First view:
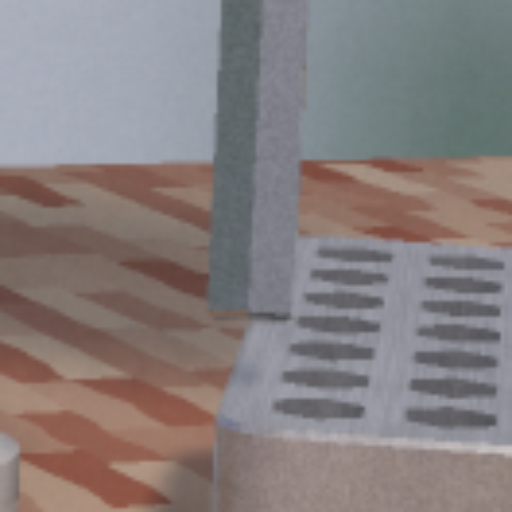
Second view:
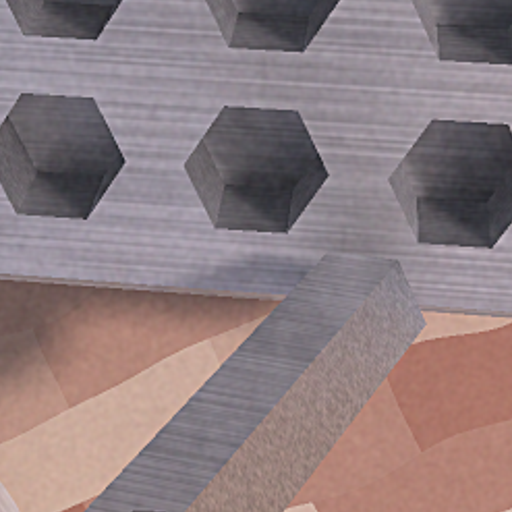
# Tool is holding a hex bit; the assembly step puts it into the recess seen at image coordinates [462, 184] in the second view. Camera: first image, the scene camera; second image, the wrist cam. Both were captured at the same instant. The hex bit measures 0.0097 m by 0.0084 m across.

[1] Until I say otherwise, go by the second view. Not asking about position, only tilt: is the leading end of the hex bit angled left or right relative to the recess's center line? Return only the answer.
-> Right
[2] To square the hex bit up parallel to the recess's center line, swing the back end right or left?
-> Right
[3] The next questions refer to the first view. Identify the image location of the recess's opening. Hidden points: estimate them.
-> [318, 408]
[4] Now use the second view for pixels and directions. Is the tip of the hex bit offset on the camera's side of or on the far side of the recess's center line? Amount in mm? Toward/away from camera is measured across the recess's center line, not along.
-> 7 mm to the far side
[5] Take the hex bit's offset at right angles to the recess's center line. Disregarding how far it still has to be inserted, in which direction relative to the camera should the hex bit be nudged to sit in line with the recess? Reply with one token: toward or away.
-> toward
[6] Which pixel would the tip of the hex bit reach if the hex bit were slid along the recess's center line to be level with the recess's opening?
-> [361, 279]
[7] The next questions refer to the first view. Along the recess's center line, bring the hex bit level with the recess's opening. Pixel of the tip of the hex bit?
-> [246, 390]
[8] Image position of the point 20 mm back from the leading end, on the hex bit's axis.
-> [259, 117]
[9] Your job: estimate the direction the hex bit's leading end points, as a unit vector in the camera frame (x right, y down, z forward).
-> [-0.05, 1.00, 0.04]
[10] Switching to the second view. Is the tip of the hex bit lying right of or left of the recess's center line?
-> Left
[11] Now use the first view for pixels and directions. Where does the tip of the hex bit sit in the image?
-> [250, 320]
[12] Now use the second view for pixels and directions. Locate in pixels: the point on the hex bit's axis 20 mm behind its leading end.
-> [276, 408]
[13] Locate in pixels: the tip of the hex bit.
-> [359, 310]
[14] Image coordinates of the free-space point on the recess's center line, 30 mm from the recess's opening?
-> [474, 322]
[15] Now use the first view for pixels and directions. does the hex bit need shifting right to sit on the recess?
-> yes
